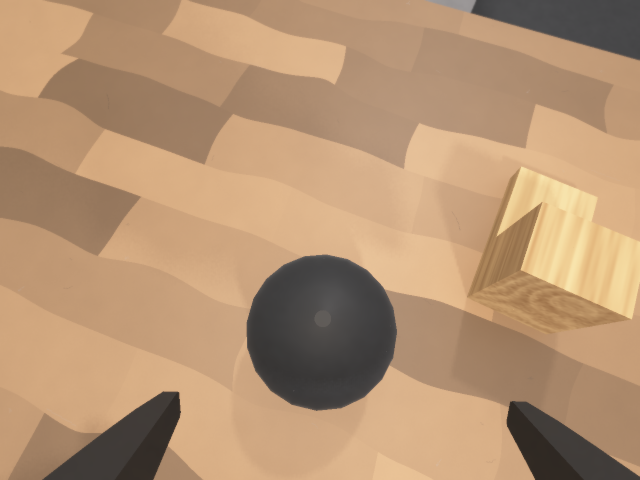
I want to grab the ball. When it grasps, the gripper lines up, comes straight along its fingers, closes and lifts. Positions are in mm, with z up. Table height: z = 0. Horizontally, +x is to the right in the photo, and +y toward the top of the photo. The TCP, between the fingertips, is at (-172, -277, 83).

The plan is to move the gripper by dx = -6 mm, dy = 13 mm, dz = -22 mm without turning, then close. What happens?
It slips out of the fingers as they lift.

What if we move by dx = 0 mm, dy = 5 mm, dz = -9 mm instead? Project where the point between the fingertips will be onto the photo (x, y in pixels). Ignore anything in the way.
(342, 389)

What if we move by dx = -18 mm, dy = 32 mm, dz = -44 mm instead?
(298, 324)

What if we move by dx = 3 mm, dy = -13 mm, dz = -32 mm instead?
(347, 436)

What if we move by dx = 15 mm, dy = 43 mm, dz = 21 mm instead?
(392, 267)

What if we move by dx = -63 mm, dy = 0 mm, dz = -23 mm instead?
(179, 402)

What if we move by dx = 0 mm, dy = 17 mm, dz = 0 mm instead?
(343, 354)

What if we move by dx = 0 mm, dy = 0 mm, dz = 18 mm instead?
(348, 412)
